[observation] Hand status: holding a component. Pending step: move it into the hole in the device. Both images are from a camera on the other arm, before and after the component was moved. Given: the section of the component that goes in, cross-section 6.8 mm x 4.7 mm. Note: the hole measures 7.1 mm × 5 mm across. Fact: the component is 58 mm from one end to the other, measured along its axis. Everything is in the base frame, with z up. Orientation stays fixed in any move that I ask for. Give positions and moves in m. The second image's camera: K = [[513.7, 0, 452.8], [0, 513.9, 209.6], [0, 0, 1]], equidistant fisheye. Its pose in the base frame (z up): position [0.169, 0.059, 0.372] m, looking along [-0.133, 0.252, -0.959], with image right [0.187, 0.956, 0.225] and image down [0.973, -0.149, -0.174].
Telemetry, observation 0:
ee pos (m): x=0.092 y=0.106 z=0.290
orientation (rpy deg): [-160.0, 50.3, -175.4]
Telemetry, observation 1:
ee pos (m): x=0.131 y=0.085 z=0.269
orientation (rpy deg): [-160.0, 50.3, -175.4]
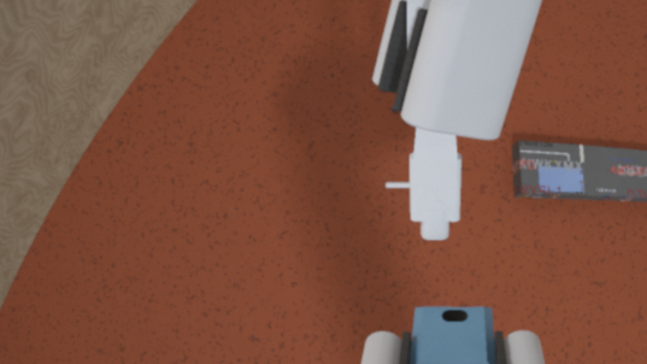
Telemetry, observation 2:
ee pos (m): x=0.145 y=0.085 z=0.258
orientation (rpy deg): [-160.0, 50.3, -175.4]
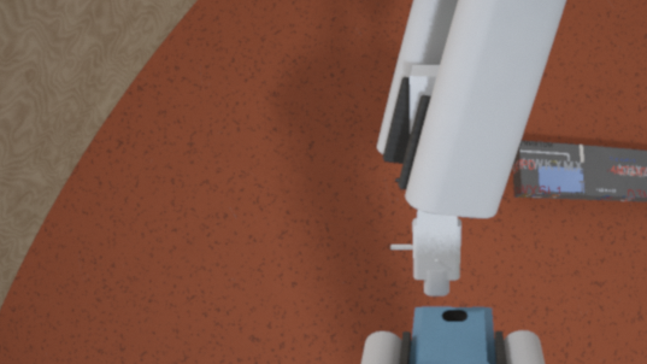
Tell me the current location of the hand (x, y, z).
x=0.145 y=0.085 z=0.258

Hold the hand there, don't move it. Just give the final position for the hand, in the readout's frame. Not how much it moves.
x=0.145 y=0.085 z=0.258

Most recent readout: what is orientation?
[-160.0, 50.3, -175.4]

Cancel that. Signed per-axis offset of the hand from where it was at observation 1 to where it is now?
x=0.014 y=0.000 z=-0.011
